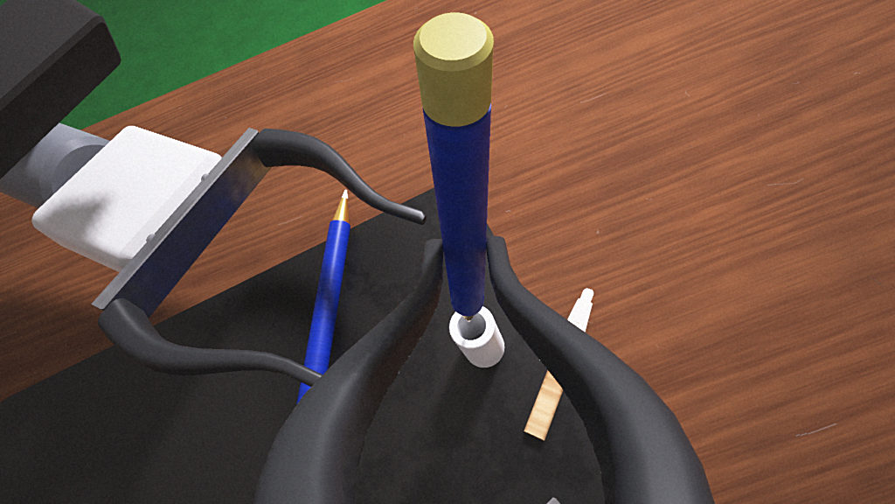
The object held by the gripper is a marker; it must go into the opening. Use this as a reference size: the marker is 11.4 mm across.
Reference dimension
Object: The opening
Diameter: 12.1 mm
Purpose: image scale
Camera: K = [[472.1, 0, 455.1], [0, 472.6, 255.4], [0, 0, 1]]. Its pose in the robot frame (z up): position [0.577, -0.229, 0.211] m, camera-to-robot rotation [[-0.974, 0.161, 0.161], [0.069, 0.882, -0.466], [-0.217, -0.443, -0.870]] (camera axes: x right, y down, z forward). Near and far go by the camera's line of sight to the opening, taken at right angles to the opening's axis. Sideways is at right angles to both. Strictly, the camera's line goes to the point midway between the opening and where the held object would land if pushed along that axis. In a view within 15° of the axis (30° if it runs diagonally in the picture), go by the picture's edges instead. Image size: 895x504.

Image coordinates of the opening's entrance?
(471, 325)
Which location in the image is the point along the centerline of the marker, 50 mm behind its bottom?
(465, 269)
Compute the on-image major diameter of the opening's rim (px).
30 px
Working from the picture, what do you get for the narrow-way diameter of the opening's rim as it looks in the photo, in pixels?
28 px
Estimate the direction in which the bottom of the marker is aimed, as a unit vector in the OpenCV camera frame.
[0.04, 0.43, 0.90]
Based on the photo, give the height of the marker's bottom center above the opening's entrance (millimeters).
5.3 mm
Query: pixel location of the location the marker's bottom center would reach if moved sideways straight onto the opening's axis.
(469, 321)
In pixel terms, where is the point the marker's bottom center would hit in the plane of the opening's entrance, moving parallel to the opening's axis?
(471, 325)
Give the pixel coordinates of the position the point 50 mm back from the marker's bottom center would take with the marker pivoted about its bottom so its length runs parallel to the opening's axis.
(436, 266)
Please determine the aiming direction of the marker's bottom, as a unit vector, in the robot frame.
[0.17, -0.04, -0.98]
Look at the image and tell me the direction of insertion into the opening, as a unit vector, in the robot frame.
[0.00, 0.00, -1.00]
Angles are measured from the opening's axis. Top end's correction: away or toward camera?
away
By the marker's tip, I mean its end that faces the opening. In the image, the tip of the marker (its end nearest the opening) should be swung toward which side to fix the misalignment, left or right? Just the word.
right
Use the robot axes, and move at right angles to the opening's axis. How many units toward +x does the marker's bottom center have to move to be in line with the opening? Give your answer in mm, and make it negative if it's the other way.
-0.1
